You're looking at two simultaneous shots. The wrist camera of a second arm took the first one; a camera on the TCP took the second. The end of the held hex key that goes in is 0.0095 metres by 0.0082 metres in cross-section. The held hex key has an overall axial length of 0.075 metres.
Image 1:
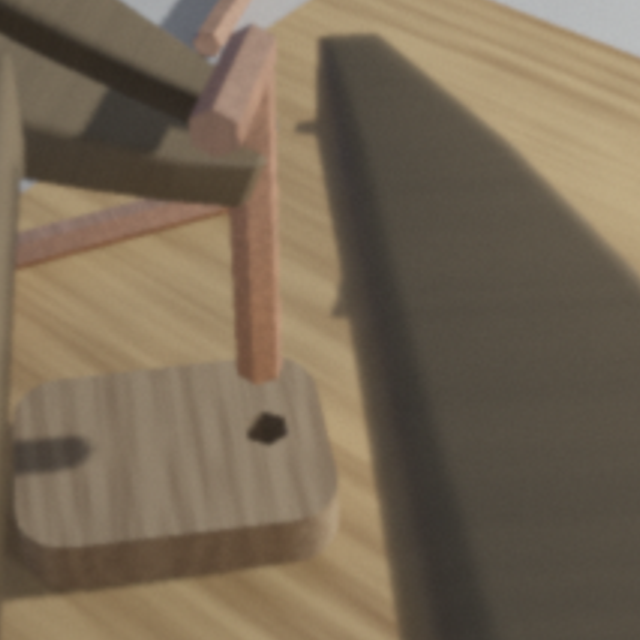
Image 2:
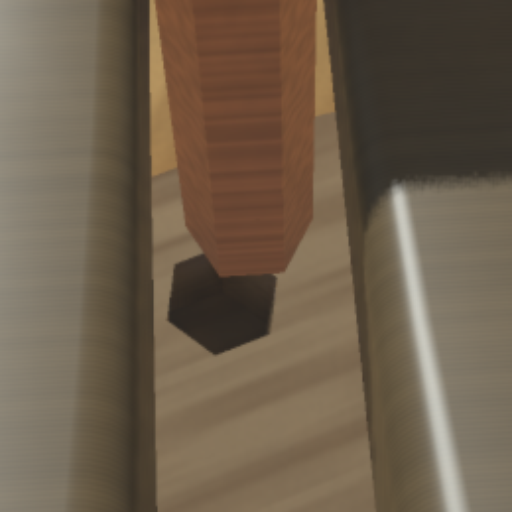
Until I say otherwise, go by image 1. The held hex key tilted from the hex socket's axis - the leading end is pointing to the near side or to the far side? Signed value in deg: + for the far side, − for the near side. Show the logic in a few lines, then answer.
If it were straight, the held hex key would be seen about 44° from end-on
It's seen about 50° from end-on
Its back end leans 50 - 44 = 6° to the far side, so its leading end points to the near side
Final answer: -6
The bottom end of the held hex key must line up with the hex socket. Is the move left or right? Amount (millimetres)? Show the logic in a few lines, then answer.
Leading end at (259, 371), hex socket at (266, 428)
Gap along the axis ≈ 17.6 mm
Pushed straight in, it lands at (261, 430)
Its miss has a component of 5.2 px left
Scale that way ≈ 4.82 px/mm
Offset = 5.2 / 4.82 = 1.1 mm
Final answer: right, 1.1 mm
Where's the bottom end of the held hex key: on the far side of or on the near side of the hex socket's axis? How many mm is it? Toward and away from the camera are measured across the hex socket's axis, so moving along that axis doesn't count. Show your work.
Image 1: leading end at (259, 371), hex socket at (266, 428)
Image 2: leading end at (249, 225), hex socket at (222, 298)
Let g be the gap along the axis, d the offset away from image 1's camera, and s the offset to the right in image 1
s ≈ -1.1 mm
In image 1 it looks 11.2 mm out along the axis: 0.67 g + 0.74 d = 11.2
In image 2 it looks 1.1 mm across the axis (right is positive): -0.91 d - 0.41 s = 1.1
Solving: g = 17.5 mm, d = -0.7 mm
Final answer: near side, 0.7 mm
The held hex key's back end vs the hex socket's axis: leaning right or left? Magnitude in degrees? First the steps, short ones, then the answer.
Leading end at (259, 371)
50 mm back along its center line: (251, 160)
If it were straight, that would be at (254, 175)
The difference has a component of 2.2 px left
At about 5.58 px/mm, that's 2.2 / 5.58 = 0.4 mm
Its back end leans asin(0.4 / 50) = 0° that way
Final answer: 0°
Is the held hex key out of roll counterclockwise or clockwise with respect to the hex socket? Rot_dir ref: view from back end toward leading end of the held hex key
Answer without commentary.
clockwise
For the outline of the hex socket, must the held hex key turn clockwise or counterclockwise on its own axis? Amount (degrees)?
counterclockwise, 20°
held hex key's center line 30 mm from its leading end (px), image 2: (239, 51)
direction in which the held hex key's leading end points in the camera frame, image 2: [0.03, 0.43, 0.90]
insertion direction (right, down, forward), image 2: [-0.06, 0.46, 0.89]
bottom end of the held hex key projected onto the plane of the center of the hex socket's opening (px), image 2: (234, 308)
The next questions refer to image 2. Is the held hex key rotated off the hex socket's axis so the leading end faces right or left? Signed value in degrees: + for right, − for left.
5
